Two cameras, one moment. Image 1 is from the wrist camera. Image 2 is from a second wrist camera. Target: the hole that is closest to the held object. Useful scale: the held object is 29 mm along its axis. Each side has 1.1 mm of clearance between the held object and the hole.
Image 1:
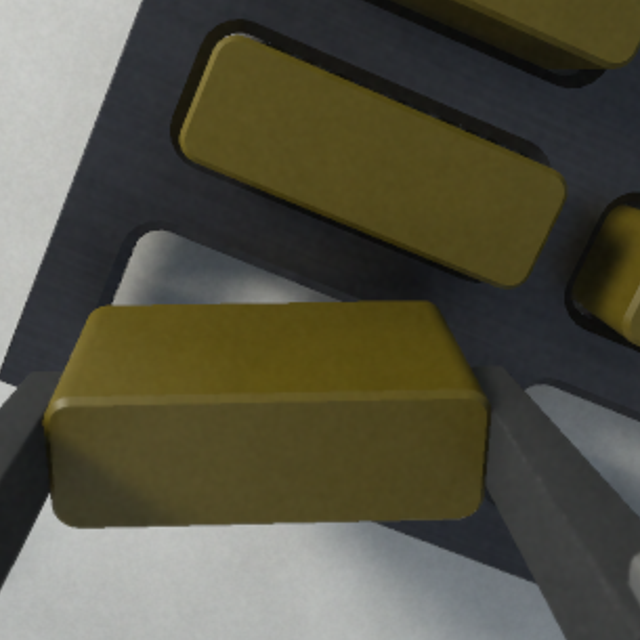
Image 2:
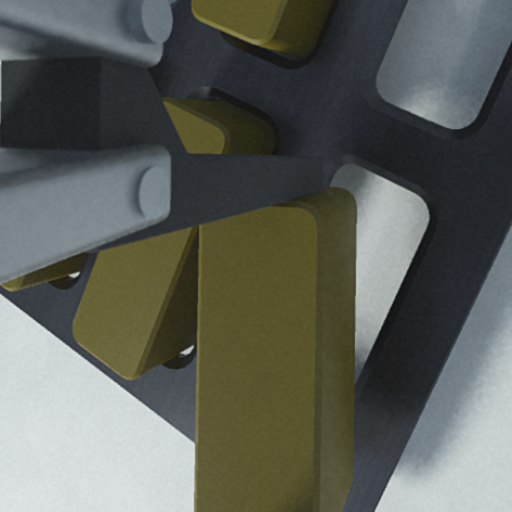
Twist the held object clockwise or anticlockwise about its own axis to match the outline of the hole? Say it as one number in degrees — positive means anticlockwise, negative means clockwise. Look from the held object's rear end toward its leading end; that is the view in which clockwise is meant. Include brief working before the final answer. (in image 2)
Across its leading end, its midline runs from (260, 329) to (351, 339)
Matched to the hole, that would run from (264, 311) to (347, 358)
So it's rolled about 23° anticlockwise
Answer: -23
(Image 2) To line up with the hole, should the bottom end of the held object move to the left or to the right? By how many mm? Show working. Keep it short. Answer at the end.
Leading end at (305, 334), hole at (326, 311)
Gap along the axis ≈ 8.2 mm
Pushed straight in, it lands at (320, 322)
Its miss has a component of 5.4 px to the left
Scale that way ≈ 4.74 px/mm
Offset = 5.4 / 4.74 = 1.1 mm
Answer: Right, 1.1 mm
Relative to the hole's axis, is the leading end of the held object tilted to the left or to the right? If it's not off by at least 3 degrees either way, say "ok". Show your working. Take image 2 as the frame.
Leading end at (305, 334)
20 mm back along its center line: (273, 372)
If it were straight, that would be at (257, 371)
The difference has a component of 15.2 px to the right
At about 5.78 px/mm, that's 15.2 / 5.78 = 2.6 mm
Its rear end leans asin(2.6 / 20) = 7° that way, so its leading end points to the left
Answer: Left
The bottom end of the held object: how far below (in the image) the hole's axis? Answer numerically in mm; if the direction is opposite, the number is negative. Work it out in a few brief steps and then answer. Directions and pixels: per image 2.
Leading end at (305, 334), hole at (326, 311)
Gap along the axis ≈ 8.2 mm
Pushed straight in, it lands at (320, 322)
Its miss has a component of 11.3 px toward the bottom of the picture
Scale that way ≈ 5.05 px/mm
Offset = 11.3 / 5.05 = 2.2 mm
Answer: 2.2
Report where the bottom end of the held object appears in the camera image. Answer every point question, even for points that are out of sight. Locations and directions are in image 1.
(266, 356)
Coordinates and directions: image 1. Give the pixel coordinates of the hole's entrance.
(279, 345)
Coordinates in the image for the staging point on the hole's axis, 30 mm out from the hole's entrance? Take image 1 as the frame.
(284, 421)
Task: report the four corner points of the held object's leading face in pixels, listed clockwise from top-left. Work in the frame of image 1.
(91, 308), (437, 303), (431, 401), (99, 408)
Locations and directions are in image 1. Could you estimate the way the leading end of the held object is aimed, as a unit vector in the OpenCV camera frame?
[-0.04, -0.30, 0.95]
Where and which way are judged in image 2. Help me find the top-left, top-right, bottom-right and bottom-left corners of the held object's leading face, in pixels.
(263, 187), (353, 191), (349, 488), (258, 472)
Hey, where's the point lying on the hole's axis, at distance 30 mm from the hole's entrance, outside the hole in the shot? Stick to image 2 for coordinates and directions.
(259, 362)
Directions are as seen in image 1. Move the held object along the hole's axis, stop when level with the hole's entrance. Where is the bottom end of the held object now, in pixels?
(265, 339)
